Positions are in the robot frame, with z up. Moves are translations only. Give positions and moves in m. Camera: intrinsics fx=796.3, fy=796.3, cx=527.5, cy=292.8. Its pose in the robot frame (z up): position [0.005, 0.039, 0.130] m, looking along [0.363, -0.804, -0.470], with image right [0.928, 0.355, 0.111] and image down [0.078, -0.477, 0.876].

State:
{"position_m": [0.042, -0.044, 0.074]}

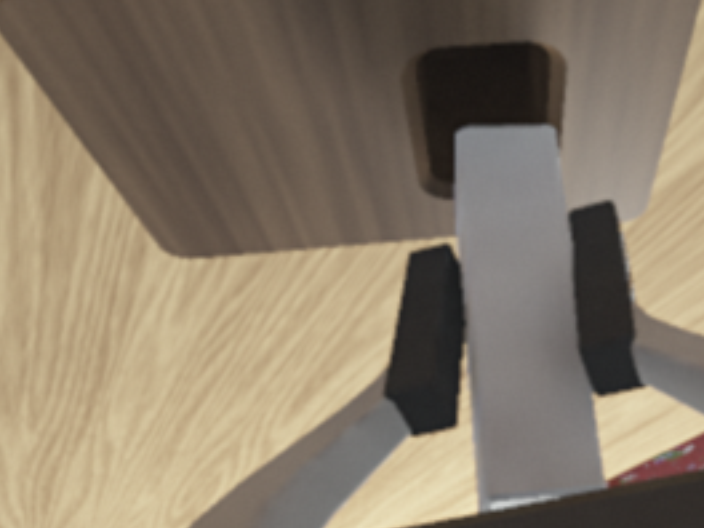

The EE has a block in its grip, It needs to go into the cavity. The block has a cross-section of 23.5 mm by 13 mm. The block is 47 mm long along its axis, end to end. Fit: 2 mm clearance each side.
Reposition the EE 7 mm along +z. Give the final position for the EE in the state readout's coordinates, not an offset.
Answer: [0.042, -0.044, 0.081]
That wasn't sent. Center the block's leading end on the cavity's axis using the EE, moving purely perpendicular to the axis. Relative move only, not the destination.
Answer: [-0.004, 0.006, 0.000]
